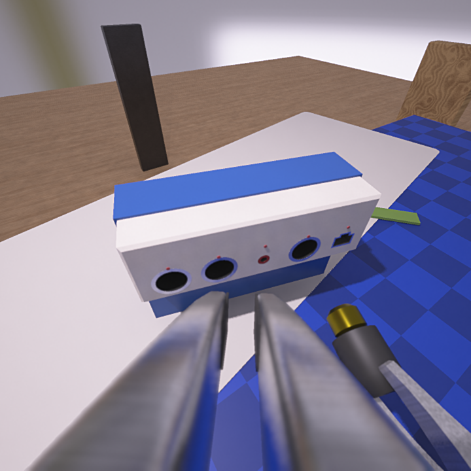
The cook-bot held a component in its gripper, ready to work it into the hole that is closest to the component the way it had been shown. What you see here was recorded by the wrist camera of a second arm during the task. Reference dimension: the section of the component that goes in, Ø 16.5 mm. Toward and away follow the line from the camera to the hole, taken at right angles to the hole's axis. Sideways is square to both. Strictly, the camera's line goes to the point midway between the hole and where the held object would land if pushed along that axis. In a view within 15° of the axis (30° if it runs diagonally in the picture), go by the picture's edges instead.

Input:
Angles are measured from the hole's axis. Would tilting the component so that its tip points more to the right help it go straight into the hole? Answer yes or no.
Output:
no

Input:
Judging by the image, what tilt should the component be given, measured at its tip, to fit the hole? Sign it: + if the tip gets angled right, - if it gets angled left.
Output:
-5°

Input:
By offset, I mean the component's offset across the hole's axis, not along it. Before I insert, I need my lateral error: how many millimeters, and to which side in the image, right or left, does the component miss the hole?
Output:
2.5 mm, left

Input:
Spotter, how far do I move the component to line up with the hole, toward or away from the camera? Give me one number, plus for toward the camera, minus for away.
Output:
+4.4 mm

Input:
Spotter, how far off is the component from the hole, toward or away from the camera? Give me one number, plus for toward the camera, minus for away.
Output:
-4.4 mm
